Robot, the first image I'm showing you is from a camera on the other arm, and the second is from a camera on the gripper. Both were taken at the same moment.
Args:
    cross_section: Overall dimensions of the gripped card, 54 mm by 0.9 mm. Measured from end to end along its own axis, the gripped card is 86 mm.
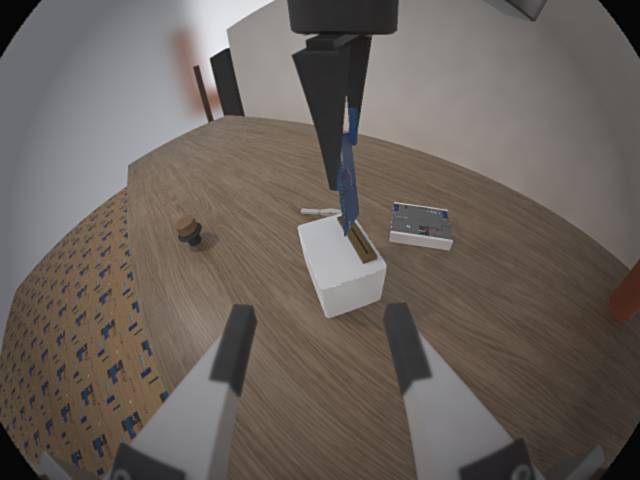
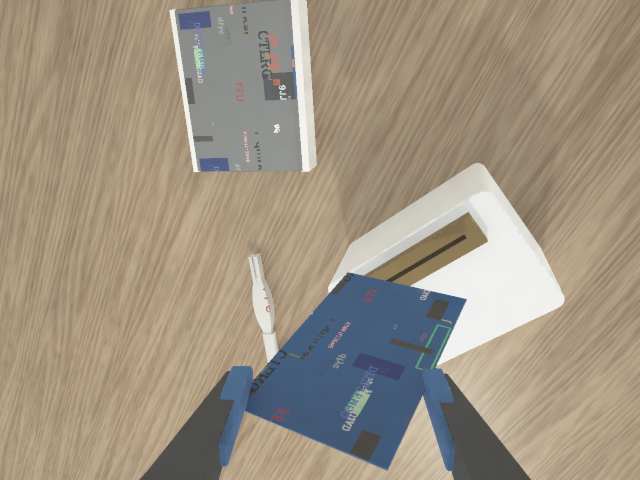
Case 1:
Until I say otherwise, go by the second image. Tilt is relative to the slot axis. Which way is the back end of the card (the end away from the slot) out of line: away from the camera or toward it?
Away from the camera

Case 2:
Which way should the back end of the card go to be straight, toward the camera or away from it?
Toward the camera, by 11°.

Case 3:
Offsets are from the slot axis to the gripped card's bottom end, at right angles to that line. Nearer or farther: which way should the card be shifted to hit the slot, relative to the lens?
Nearer

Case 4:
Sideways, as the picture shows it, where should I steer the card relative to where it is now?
Further right

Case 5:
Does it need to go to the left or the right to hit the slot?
right

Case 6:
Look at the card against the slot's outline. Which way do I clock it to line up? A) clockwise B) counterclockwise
B

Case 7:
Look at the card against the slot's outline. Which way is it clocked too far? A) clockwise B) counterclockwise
A

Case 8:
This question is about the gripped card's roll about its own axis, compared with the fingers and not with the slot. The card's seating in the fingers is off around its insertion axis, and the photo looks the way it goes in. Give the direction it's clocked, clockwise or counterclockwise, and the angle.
counterclockwise, 4°

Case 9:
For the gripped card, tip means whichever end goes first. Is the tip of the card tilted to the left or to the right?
The tip is tilted to the right.
